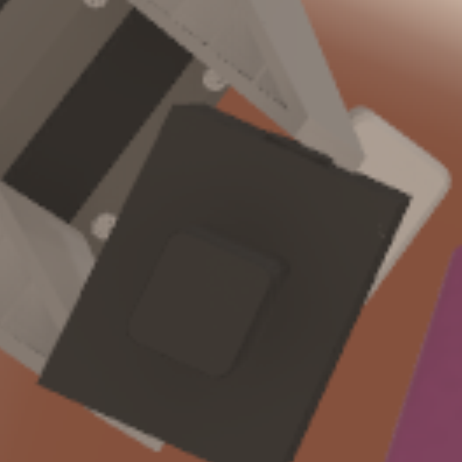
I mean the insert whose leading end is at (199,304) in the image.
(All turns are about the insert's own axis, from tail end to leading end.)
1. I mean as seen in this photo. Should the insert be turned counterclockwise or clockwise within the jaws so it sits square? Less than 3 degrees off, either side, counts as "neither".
clockwise

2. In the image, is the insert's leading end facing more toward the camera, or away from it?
toward

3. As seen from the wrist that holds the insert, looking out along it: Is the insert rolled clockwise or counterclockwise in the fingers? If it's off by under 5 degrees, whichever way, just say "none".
clockwise
